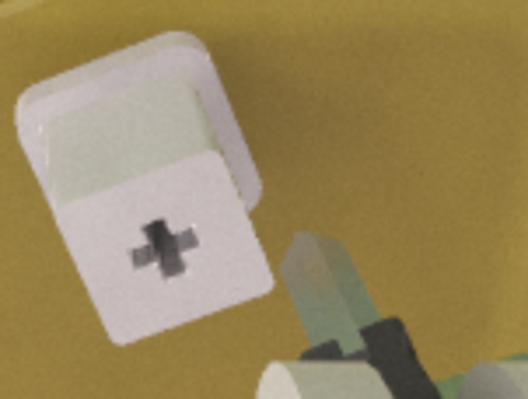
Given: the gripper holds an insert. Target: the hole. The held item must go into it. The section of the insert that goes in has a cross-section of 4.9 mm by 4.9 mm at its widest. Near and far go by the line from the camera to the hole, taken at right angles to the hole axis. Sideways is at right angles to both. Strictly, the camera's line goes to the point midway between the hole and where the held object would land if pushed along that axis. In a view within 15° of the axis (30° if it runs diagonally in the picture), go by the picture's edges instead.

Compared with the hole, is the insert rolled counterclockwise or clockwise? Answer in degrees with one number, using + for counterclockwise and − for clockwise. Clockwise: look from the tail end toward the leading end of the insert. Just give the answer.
+2
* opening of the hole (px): (165, 250)
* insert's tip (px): (304, 242)
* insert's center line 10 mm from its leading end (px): (339, 318)
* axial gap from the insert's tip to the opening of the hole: 5.0 mm
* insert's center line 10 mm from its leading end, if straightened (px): (337, 318)
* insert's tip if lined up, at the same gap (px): (174, 285)
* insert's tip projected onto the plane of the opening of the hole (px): (289, 208)
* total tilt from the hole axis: 1°
